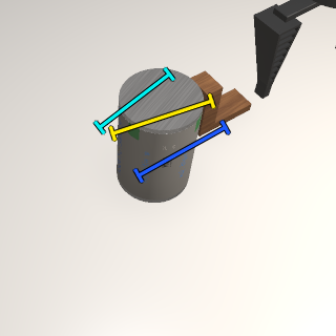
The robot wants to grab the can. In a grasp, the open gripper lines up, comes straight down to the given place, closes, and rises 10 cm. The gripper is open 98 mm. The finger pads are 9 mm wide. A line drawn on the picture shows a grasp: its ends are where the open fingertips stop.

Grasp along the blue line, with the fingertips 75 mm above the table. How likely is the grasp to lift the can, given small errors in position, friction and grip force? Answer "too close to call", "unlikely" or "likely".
unlikely
